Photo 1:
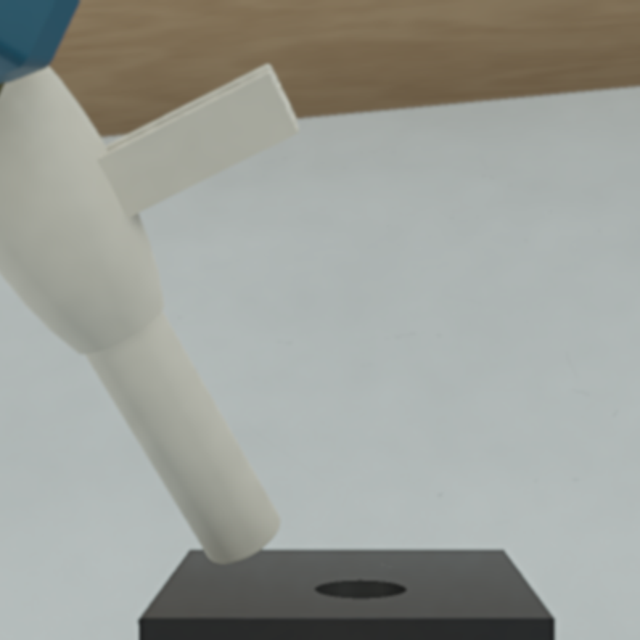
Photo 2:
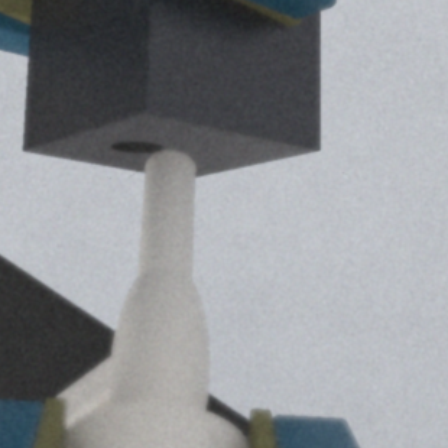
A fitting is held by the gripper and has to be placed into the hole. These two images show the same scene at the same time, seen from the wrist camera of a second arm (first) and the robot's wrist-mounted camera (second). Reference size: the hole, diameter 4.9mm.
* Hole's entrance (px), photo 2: [137, 147]
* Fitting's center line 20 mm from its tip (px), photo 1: [43, 196]
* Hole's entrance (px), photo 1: [360, 589]
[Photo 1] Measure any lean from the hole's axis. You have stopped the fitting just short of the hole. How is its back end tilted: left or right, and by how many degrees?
Left, 25.9°
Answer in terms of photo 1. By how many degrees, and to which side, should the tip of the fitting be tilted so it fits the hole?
25.9° to the left
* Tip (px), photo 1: [245, 539]
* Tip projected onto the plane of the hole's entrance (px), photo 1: [245, 591]
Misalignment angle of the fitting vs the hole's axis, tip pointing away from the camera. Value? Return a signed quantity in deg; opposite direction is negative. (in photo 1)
+20.9
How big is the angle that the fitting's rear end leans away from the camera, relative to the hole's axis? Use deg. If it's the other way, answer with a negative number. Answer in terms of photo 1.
-20.9
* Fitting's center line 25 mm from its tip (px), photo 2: [157, 424]
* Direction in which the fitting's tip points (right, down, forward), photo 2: [0.05, -0.70, 0.71]
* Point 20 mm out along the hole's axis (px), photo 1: [360, 204]
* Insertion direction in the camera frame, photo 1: [0.00, 1.00, 0.08]
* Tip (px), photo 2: [170, 167]
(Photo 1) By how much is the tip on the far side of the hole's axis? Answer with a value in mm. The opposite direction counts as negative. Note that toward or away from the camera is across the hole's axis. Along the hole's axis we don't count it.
-0.5
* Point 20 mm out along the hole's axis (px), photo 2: [128, 373]
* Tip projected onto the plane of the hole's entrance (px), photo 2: [171, 135]
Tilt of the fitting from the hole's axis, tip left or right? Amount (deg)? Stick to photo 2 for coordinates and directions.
Right, 1.3°
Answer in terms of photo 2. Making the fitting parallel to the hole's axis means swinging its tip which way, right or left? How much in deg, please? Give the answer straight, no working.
Left, 1.3°
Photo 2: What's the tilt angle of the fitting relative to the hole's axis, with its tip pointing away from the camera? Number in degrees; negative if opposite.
+32.8
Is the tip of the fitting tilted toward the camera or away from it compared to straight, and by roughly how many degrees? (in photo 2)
Away from the camera, 32.8°
